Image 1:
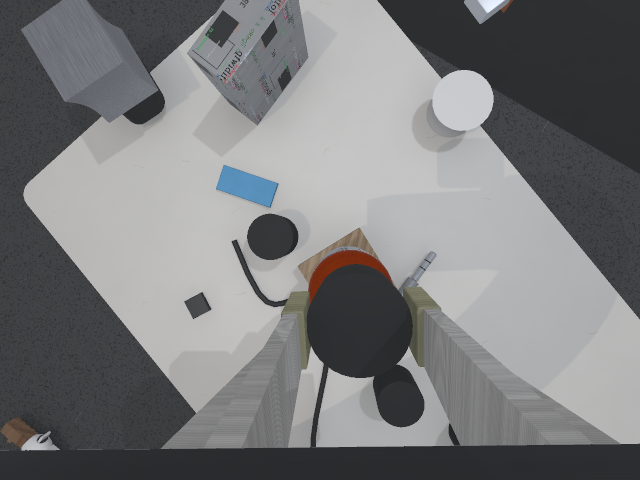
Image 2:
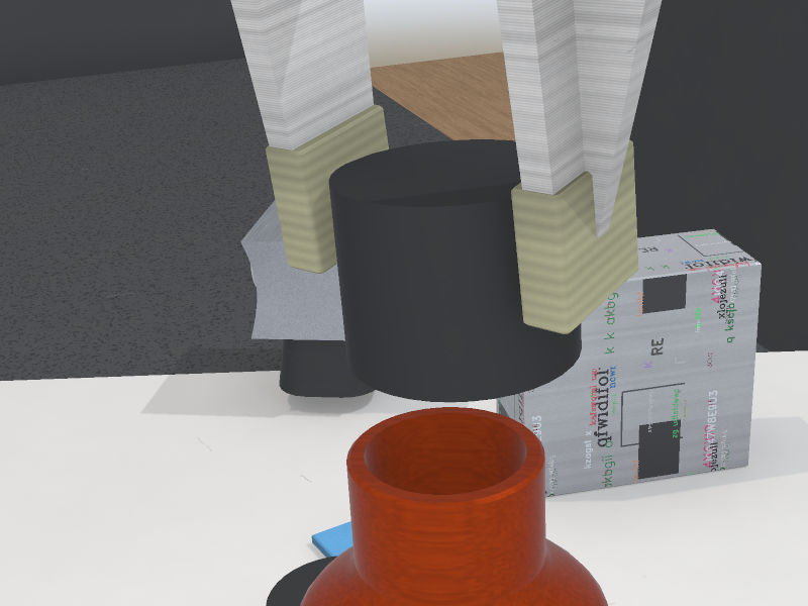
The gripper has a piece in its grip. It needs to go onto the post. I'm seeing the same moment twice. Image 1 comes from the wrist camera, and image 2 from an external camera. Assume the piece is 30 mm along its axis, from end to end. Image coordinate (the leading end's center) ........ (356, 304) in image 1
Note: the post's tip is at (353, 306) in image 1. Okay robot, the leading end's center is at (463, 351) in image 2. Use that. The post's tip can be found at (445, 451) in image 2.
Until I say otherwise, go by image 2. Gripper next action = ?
Move the piece 3.7 mm left and 3.8 mm towards the camera. Then guide it straight on.
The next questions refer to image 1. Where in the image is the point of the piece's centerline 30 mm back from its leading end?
(358, 325)
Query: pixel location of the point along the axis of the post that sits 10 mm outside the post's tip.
(354, 311)
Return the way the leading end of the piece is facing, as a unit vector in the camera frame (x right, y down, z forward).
[0.09, -0.03, 1.00]
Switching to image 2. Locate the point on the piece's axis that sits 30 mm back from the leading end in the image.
(451, 171)
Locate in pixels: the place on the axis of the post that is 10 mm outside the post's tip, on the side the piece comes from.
(442, 397)
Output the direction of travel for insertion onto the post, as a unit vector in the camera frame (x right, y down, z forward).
[0.05, 0.92, 0.39]
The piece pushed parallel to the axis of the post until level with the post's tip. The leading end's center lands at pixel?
(466, 439)
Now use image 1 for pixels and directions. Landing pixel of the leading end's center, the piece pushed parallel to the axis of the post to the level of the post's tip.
(354, 296)
